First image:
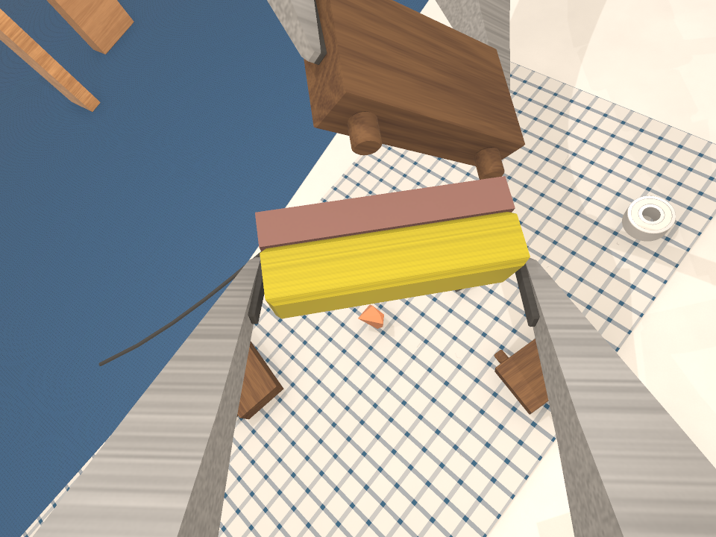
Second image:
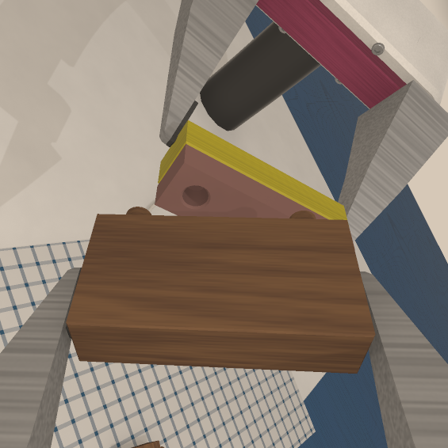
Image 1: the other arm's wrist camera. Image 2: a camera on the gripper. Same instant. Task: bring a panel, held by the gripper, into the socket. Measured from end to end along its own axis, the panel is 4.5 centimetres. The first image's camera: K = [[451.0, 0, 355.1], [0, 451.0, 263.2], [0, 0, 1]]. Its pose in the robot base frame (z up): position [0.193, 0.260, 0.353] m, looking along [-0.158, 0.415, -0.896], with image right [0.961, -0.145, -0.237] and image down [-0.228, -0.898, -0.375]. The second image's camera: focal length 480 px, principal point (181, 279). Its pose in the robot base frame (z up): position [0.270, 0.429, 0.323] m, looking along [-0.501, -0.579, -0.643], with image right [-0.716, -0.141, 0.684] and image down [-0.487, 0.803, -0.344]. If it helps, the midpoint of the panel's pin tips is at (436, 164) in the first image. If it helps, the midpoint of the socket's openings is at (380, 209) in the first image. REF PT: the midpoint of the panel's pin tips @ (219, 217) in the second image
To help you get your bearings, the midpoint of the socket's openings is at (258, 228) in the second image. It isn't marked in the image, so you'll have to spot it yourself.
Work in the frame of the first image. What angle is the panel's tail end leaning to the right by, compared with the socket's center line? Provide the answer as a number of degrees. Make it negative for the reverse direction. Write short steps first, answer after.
Leading end at (436, 164)
30 mm back along its center line: (415, 74)
If it were straight, that would be at (413, 75)
The difference has a component of 2.4 px to the right
At about 3.49 px/mm, that's 2.4 / 3.49 = 0.7 mm
Its tail end leans asin(0.7 / 30) = 1° that way, so its leading end points to the left
Final answer: +1
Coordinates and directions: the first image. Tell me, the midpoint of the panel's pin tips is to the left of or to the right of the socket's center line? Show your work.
Leading end at (436, 164), socket at (380, 209)
Gap along the axis ≈ 9.0 mm
Pushed straight in, it lands at (444, 193)
Its miss has a component of 65.9 px to the right
Scale that way ≈ 3.74 px/mm
Offset = 65.9 / 3.74 = 17.6 mm
Final answer: Right
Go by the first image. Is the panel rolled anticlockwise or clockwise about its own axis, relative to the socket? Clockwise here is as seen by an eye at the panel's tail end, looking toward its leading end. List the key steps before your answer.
Across its leading end, its midline runs from (427, 170) to (445, 157)
Matched to the socket, that would run from (433, 170) to (439, 156)
So it's rolled about 31° anticlockwise
Final answer: Anticlockwise
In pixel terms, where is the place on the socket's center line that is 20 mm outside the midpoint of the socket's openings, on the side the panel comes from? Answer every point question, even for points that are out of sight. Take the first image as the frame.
(366, 146)
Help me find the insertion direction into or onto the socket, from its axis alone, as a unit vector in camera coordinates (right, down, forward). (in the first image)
[0.17, 0.94, -0.30]
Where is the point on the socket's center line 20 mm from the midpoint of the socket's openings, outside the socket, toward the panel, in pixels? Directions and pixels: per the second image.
(261, 275)
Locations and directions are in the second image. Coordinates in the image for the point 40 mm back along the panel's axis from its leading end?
(216, 330)
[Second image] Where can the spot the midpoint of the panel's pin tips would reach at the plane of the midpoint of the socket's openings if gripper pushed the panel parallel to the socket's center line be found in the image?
(219, 197)
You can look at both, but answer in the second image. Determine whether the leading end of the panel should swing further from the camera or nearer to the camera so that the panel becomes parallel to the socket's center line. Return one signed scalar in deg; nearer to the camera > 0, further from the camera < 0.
+1
